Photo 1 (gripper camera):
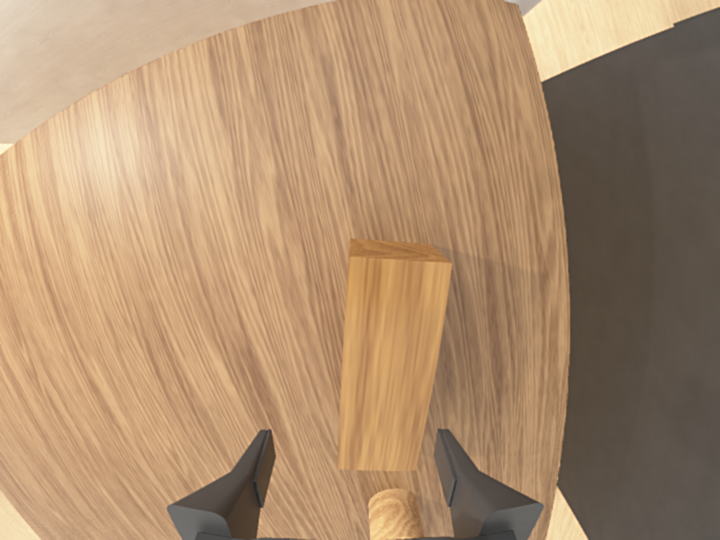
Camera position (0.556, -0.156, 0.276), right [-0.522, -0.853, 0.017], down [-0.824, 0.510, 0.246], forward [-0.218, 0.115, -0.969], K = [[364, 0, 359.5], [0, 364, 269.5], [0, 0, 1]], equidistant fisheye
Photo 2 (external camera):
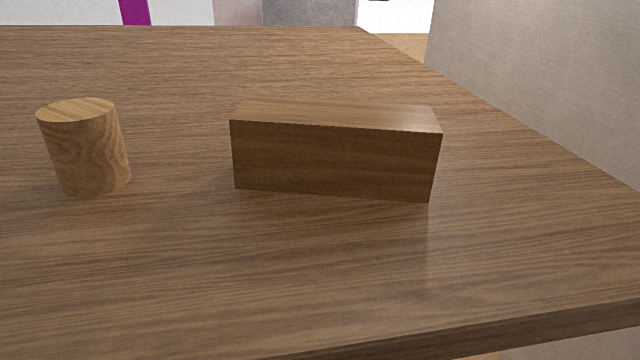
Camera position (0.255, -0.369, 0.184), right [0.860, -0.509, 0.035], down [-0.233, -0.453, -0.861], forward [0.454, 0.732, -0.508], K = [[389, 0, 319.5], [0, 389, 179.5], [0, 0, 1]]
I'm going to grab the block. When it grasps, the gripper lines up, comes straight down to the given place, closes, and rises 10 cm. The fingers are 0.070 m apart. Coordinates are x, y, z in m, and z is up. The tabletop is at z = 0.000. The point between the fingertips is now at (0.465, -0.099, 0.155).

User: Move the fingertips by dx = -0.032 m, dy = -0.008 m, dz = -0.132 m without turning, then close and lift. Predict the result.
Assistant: It's held firmly, and lifts cleanly.

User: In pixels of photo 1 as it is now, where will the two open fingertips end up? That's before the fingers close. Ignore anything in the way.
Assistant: (339, 353) and (428, 352)

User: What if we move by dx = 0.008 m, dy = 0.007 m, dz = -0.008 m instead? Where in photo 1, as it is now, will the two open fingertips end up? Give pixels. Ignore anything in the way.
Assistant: (255, 425) and (411, 427)

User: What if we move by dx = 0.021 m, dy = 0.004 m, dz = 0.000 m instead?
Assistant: (236, 412) and (405, 416)
